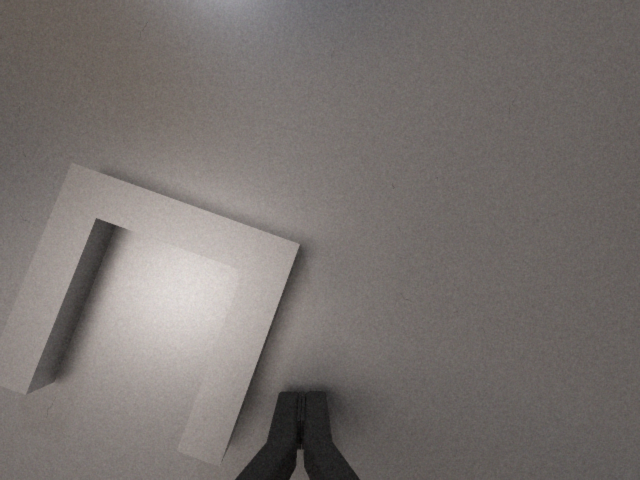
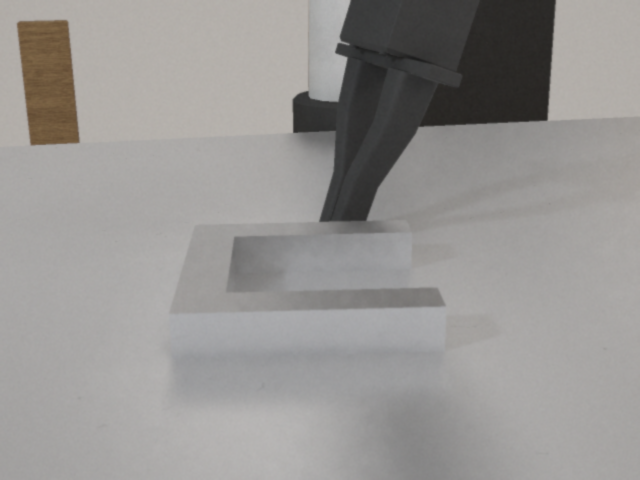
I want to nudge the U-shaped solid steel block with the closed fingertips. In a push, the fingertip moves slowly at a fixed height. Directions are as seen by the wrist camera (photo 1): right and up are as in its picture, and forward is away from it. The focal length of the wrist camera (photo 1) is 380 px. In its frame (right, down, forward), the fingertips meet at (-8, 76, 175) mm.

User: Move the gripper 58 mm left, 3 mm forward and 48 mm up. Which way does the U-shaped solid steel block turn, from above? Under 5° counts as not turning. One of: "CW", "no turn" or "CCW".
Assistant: no turn

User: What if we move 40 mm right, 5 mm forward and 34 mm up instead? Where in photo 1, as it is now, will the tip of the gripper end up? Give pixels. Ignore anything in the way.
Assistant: (386, 328)
